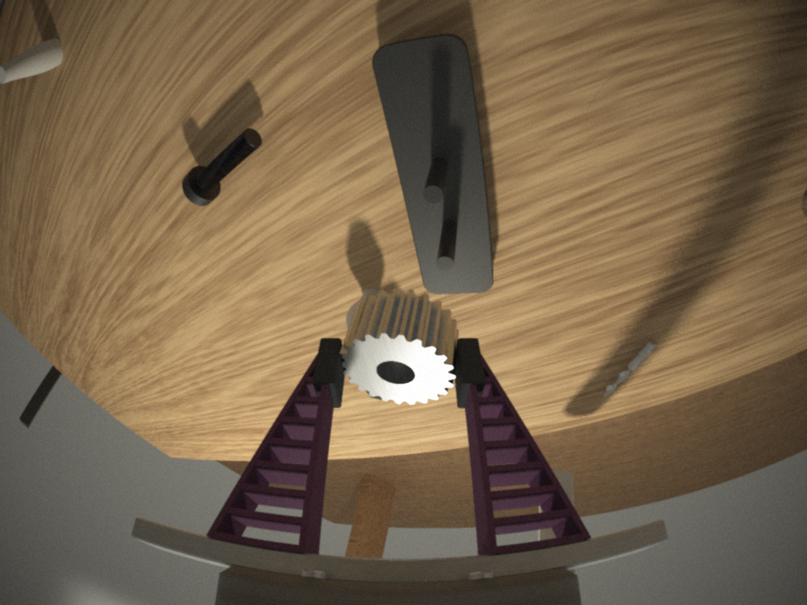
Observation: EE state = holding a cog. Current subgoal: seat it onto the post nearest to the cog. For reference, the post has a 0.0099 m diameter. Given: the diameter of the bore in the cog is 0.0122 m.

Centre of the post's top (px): [432, 194]
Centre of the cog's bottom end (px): [405, 328]
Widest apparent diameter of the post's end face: 20 px
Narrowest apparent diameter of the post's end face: 18 px
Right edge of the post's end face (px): [442, 196]
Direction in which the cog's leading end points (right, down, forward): [0.16, -0.68, 0.71]
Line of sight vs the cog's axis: 48°
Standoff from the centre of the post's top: 82 mm
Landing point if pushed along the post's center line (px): [431, 208]
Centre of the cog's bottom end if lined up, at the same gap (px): [406, 311]
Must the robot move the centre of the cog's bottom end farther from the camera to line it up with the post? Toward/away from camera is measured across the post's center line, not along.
No
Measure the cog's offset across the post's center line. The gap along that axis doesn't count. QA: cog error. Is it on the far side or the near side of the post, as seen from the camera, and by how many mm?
Far side, 8 mm
